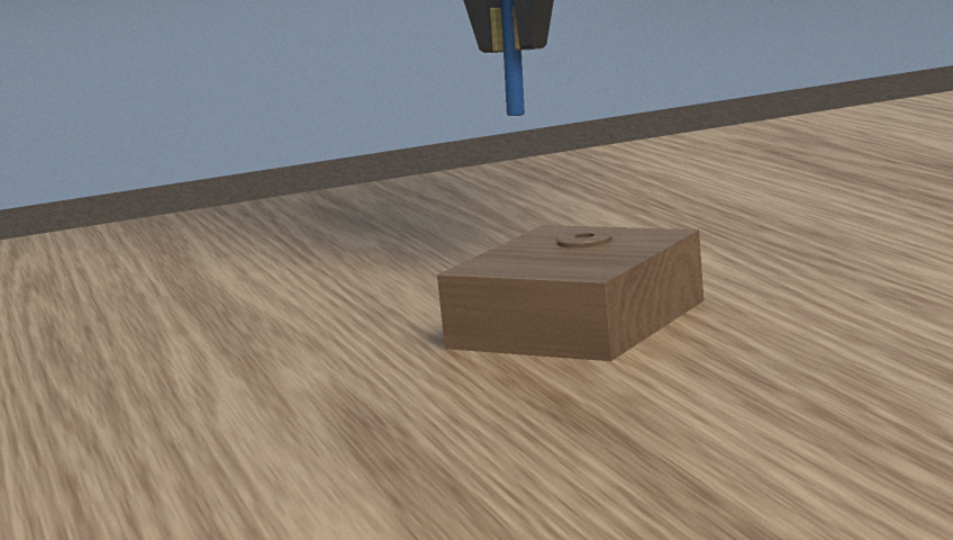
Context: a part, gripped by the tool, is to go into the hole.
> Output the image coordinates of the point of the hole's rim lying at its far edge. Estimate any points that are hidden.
(583, 233)

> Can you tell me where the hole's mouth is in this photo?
(584, 235)

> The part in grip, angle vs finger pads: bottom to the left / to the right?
left

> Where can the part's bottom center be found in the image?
(515, 115)

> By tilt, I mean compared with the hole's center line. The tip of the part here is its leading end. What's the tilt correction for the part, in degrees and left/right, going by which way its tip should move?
2° right

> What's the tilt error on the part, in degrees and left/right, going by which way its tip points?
2° left

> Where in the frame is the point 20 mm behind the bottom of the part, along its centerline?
(512, 53)

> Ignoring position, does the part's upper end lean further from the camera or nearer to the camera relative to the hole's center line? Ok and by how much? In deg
4° further

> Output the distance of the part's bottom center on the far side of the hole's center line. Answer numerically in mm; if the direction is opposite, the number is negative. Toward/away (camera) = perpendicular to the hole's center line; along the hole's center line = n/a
36.4

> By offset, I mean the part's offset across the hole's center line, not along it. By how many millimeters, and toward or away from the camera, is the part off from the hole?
36.4 mm away from the camera.

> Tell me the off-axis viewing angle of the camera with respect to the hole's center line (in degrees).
77

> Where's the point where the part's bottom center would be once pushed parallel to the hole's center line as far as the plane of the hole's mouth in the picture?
(525, 216)

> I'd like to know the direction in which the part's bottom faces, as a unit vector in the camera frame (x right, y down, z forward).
[0.05, 0.98, 0.17]

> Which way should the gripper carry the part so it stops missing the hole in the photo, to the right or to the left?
It should carry it to the right.

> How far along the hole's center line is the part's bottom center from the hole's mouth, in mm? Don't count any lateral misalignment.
34.1 mm

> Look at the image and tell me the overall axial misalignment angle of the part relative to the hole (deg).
4
